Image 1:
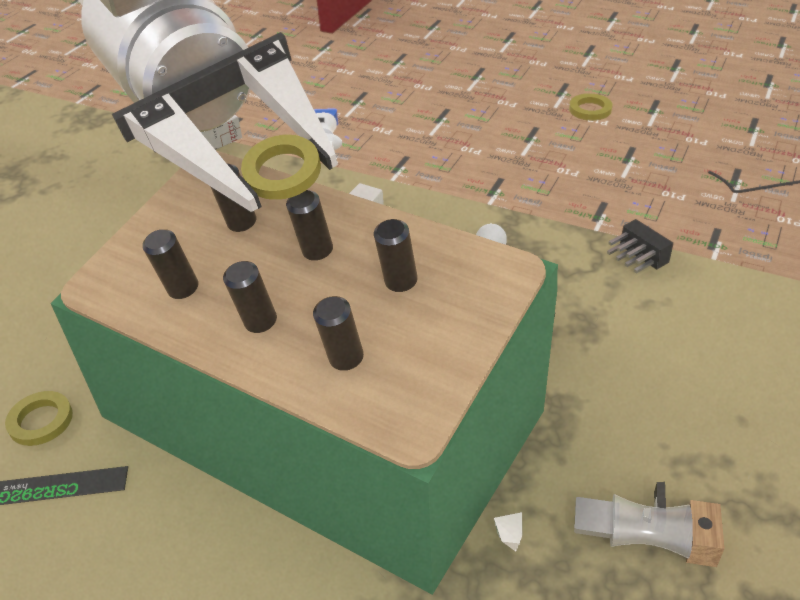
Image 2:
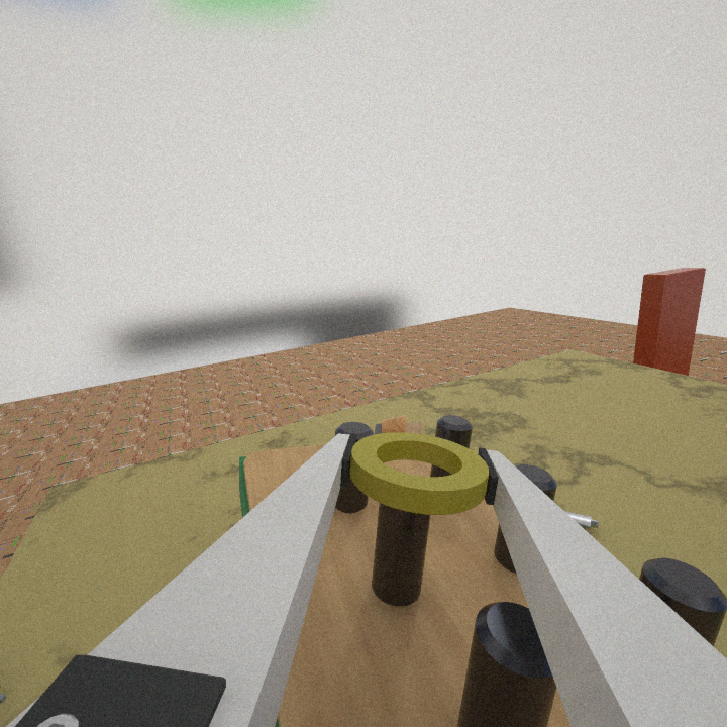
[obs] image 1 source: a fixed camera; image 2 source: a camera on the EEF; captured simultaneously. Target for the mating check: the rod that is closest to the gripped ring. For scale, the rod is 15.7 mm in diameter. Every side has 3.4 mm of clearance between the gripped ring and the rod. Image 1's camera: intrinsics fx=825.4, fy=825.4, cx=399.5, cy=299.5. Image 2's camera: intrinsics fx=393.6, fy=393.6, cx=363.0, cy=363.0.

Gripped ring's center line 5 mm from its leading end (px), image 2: x=418, y=460

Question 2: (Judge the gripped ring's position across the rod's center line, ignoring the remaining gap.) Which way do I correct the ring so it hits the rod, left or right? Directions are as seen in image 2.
left

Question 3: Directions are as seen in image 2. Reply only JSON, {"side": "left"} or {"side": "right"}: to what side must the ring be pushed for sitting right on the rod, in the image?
{"side": "left"}
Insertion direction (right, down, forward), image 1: [0.13, 0.62, 0.77]
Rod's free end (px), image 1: x=301, y=198
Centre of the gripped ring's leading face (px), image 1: x=282, y=171

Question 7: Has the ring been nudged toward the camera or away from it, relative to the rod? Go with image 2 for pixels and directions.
Toward it

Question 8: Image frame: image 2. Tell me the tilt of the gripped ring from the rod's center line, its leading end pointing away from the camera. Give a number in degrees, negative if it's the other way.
-3

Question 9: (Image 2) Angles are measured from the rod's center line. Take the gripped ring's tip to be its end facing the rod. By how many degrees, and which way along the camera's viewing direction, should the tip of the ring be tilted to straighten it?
3° away from the camera
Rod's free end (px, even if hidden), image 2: x=406, y=490
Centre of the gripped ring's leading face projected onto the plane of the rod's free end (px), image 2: x=412, y=512
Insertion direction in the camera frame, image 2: [-0.08, 0.97, 0.23]
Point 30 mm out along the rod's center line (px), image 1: x=286, y=149
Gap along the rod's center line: 10.5 mm
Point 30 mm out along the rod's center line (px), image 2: x=417, y=395
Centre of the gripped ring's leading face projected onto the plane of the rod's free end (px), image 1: x=288, y=188
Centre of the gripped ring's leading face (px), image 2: x=416, y=478

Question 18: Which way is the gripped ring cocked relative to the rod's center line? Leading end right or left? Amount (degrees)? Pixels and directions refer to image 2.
0 deg
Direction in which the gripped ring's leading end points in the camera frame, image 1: [0.11, 0.58, 0.81]
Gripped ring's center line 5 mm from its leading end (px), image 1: x=280, y=163
